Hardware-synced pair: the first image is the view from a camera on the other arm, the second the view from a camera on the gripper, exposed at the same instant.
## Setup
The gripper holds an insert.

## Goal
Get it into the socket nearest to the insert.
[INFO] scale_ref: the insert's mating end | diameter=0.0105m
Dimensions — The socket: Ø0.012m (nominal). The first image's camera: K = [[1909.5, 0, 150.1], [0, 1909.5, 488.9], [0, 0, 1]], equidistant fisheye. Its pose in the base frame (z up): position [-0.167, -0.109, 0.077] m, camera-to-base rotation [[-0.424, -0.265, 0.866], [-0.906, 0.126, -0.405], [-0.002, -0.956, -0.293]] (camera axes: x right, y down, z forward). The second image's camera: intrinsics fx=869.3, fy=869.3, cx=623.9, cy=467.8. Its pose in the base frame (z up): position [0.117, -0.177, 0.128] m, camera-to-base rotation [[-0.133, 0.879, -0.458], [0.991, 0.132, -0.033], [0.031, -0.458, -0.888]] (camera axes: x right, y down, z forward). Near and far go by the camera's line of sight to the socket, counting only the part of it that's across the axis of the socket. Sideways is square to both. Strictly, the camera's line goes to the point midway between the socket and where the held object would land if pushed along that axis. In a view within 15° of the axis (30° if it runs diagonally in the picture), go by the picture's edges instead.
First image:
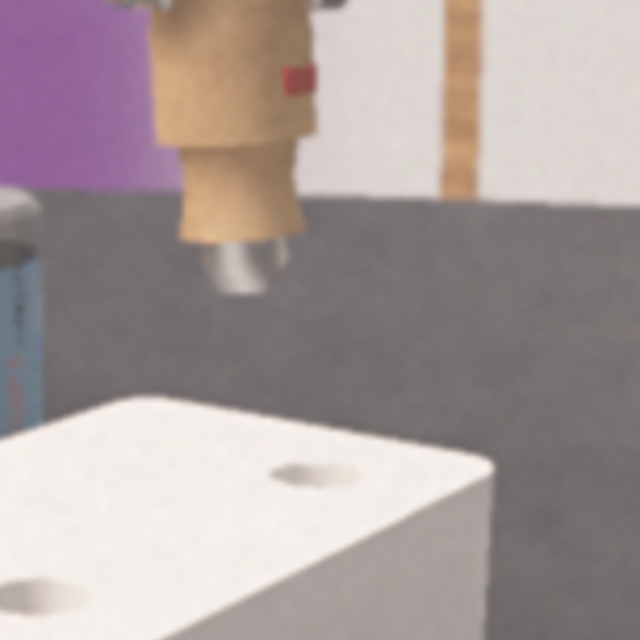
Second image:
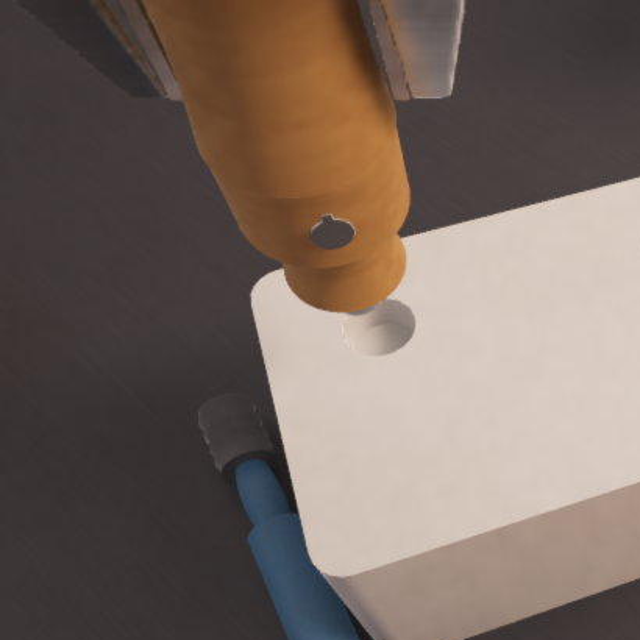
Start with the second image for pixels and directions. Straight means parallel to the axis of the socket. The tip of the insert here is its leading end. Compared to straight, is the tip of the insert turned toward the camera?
No

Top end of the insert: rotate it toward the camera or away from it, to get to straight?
Away

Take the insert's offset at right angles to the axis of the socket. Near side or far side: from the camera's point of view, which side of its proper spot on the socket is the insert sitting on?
Near side

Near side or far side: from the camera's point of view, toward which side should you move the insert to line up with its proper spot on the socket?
Far side

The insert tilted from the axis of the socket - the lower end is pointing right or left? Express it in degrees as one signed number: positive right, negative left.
-1
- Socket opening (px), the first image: x=316, y=474
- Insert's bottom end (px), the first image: x=246, y=288
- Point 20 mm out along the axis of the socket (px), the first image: x=319, y=320
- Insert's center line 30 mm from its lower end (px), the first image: x=232, y=53
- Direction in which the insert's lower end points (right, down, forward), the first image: [0.07, 0.96, 0.27]
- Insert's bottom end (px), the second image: x=356, y=294
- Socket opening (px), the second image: x=379, y=326
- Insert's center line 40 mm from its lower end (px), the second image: x=273, y=54
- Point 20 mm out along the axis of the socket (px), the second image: x=349, y=244
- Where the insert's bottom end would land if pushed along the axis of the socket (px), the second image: x=390, y=382
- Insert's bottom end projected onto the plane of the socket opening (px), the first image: x=244, y=457

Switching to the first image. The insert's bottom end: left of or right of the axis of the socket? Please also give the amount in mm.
Left, 9.3 mm
